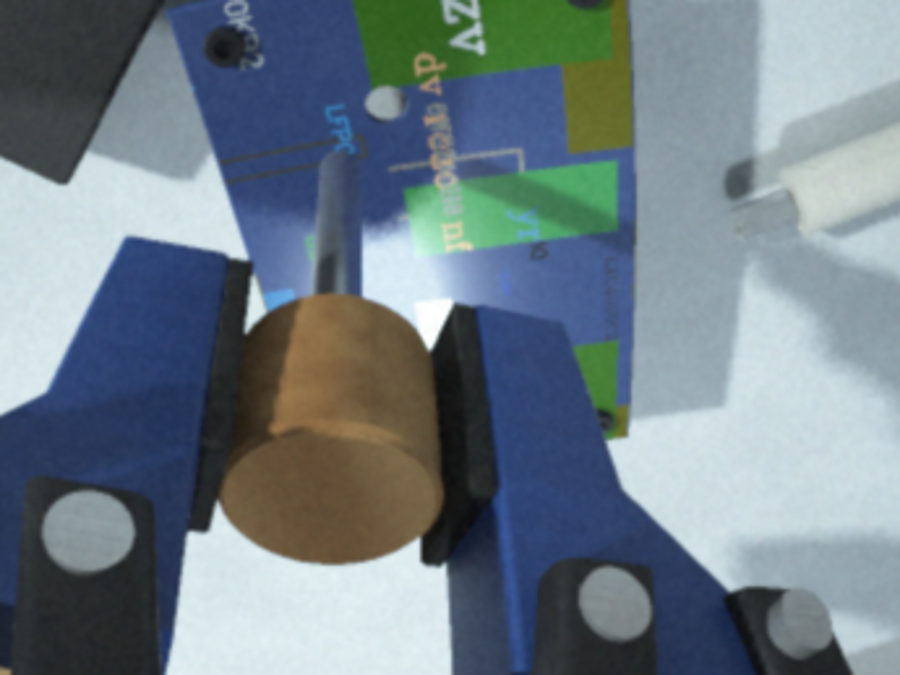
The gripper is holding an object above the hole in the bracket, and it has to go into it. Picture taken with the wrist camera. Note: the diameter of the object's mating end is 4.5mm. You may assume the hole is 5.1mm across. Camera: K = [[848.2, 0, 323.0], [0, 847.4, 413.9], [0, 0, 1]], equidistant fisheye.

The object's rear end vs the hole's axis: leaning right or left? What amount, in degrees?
0°
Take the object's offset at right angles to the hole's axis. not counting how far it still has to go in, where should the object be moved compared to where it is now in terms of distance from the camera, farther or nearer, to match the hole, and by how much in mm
nearer, 2 mm
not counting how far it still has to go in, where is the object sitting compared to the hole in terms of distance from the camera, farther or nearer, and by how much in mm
farther, 2 mm
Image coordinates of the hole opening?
x=386, y=106
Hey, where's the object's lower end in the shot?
x=340, y=168
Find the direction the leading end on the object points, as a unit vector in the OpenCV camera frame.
[0.03, -0.71, 0.70]
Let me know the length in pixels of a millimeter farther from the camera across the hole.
7.6
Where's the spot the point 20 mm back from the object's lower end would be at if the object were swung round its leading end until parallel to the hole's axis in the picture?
x=337, y=277
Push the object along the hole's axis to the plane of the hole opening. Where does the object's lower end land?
x=342, y=123
